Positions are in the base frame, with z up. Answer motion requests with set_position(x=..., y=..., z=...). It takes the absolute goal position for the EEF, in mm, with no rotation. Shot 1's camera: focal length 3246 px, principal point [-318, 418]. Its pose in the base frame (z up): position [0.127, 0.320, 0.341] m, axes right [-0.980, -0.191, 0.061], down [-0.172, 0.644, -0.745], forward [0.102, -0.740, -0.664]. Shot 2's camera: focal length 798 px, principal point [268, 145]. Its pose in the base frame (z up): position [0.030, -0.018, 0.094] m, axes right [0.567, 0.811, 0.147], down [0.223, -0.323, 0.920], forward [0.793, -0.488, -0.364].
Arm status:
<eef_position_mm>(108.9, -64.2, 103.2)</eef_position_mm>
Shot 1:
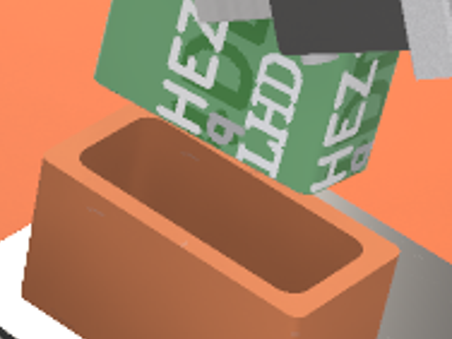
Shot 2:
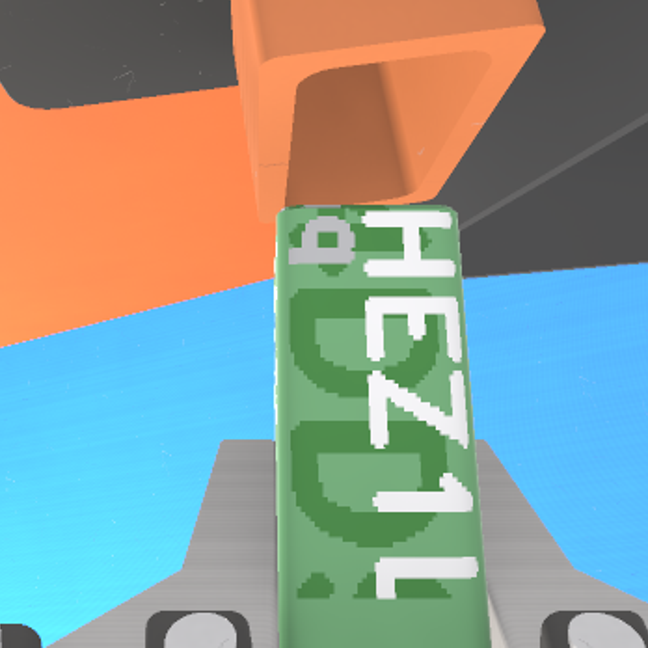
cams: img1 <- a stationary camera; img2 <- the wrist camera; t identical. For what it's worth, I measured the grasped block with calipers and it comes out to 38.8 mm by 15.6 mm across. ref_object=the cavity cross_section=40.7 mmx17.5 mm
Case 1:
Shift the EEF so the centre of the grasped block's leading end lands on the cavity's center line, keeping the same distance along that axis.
set_position(x=108.0, y=-58.9, z=103.2)
